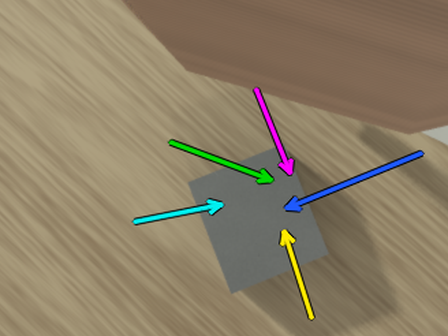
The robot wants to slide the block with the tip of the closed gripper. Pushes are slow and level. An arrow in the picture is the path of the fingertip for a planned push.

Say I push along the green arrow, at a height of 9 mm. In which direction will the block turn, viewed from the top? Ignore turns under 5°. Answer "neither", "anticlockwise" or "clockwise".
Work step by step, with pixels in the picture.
The push goes from [171, 142] to [270, 179].
In the picture, it goes mostly right.
The center of mass is at [259, 217].
The push's line passes above the center of mass.
Pushing right, above the center of mass, turns it clockwise.
Answer: clockwise
